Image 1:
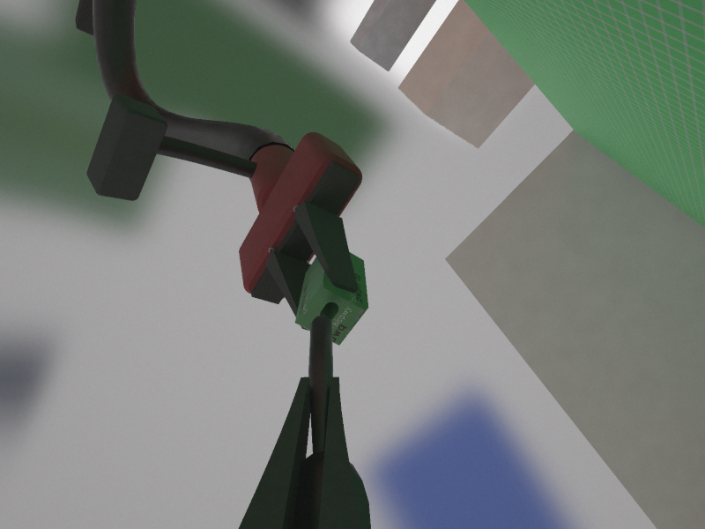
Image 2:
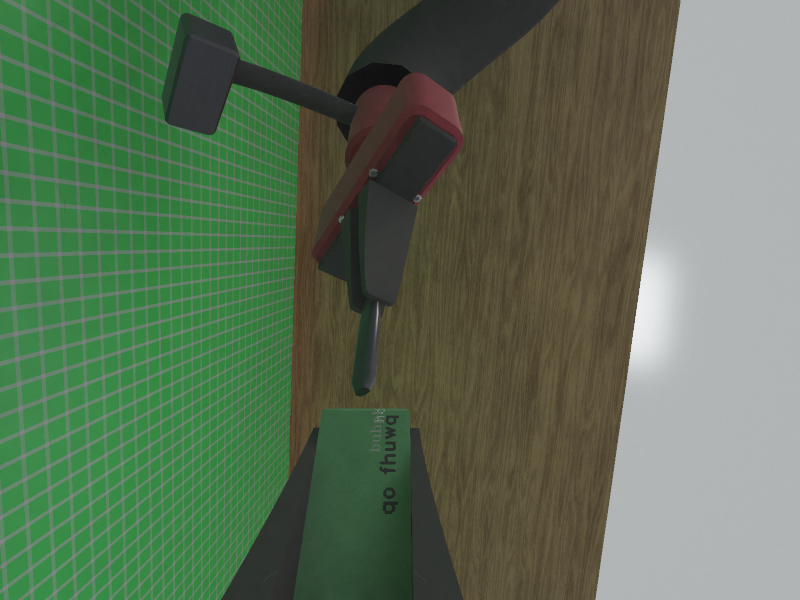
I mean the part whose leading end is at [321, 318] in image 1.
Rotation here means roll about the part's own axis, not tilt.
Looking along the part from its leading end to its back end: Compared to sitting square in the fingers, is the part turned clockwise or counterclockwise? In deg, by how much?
13 deg clockwise
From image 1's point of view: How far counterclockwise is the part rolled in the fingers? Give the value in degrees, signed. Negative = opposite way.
+13
